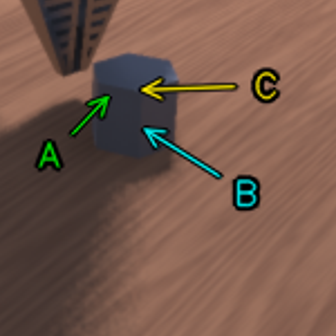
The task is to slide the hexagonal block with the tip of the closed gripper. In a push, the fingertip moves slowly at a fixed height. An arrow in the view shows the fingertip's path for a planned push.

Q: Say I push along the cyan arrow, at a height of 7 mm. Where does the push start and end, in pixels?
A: From [219, 176] to [145, 129]

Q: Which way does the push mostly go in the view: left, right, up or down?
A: left

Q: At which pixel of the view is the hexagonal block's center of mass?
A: [133, 104]

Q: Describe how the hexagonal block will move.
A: It slides along with almost no turn.
